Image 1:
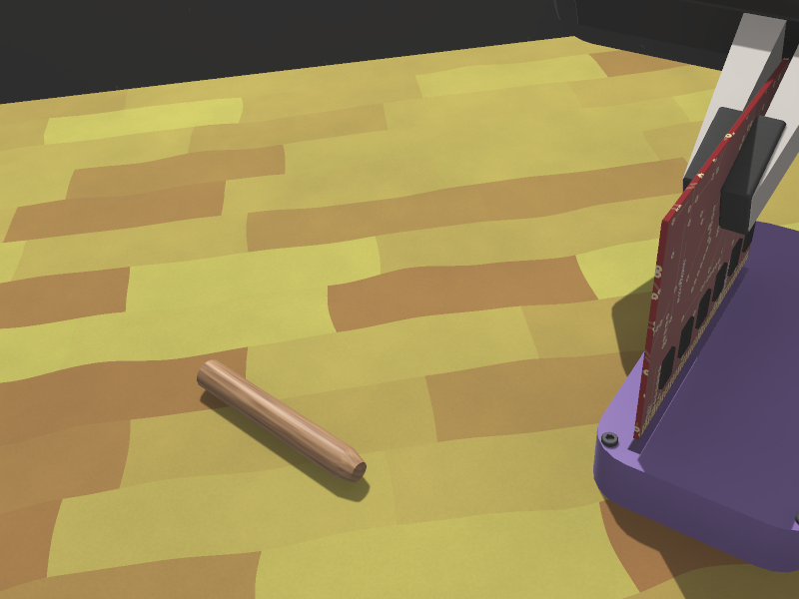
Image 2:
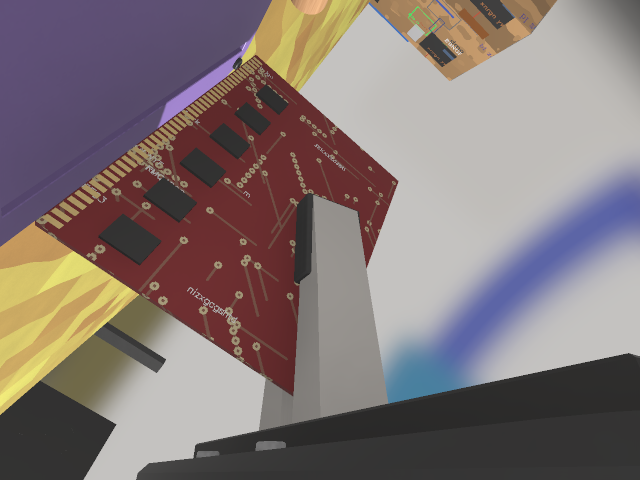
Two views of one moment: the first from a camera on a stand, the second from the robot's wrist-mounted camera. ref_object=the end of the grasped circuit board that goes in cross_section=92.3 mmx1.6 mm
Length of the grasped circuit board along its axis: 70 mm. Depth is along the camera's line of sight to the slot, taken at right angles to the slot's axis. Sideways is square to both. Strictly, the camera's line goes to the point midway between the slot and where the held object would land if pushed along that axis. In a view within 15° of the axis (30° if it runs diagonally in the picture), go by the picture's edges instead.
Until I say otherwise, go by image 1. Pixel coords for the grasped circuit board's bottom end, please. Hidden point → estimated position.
(696, 338)
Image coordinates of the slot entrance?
(695, 348)
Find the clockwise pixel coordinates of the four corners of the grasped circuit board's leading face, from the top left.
(740, 260), (745, 261), (642, 435), (636, 432)
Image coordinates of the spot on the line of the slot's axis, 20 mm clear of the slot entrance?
(705, 297)
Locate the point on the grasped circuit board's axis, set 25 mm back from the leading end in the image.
(708, 271)
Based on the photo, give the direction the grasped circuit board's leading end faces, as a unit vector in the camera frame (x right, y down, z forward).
[0.08, 0.78, 0.62]
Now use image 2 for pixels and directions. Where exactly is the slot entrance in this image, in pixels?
(160, 104)
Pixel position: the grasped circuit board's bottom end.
(177, 114)
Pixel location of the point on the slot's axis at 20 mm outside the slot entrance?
(221, 152)
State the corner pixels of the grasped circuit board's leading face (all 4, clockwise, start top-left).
(44, 213), (252, 56), (250, 60), (44, 217)
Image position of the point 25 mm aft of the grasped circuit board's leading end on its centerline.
(250, 173)
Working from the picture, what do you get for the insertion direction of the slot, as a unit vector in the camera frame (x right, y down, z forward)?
[-0.77, -0.60, -0.21]
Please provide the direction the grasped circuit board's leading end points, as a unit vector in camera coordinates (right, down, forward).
[-0.77, -0.61, -0.21]
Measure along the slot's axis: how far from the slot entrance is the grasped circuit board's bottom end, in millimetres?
5 mm
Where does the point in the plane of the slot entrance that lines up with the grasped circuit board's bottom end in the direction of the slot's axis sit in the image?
(162, 103)
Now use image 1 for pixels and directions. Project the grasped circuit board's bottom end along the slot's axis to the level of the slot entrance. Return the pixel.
(694, 350)
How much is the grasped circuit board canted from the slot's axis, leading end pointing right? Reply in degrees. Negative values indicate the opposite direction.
0
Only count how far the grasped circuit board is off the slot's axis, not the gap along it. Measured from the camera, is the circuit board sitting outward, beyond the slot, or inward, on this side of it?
Inward
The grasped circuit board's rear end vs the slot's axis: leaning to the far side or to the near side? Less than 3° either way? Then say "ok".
ok
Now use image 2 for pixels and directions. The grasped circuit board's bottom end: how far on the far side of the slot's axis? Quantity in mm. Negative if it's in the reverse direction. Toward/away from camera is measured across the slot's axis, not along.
+1
